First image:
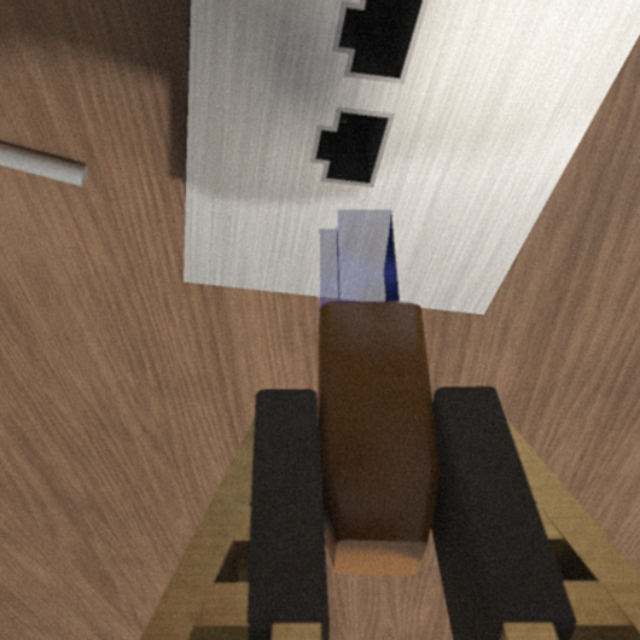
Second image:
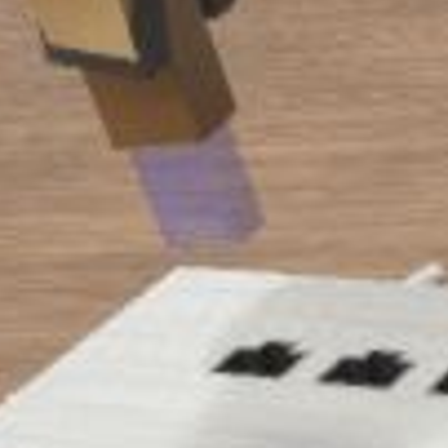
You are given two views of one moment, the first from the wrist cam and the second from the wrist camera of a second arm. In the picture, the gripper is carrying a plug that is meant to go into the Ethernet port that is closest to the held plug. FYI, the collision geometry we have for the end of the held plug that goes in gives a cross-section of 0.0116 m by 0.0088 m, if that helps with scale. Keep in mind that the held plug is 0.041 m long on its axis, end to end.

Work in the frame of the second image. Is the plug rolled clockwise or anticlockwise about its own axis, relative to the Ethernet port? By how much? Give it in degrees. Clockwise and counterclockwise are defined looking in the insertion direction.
anticlockwise, 9°
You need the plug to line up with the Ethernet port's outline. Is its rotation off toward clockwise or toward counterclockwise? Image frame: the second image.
It's off toward counterclockwise.
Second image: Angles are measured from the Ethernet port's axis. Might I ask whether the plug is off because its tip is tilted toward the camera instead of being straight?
Yes
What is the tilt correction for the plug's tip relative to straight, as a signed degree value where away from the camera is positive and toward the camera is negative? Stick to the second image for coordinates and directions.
+2°
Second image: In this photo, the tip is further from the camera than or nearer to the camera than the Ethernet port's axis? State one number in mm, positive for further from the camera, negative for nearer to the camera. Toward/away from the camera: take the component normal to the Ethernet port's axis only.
0
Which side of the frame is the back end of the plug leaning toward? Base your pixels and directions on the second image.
Left
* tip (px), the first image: x=361, y=240
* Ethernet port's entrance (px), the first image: x=356, y=149
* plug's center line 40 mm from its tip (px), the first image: x=377, y=548
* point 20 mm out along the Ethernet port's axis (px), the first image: x=361, y=245
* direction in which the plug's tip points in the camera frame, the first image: [0.04, -0.81, 0.59]
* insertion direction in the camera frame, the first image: [0.04, -0.78, 0.63]
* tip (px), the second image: x=217, y=236
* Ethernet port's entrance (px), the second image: x=259, y=362
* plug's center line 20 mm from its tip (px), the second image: x=162, y=95
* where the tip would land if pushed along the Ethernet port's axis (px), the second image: x=259, y=362
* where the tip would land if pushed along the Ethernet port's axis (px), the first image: x=356, y=149
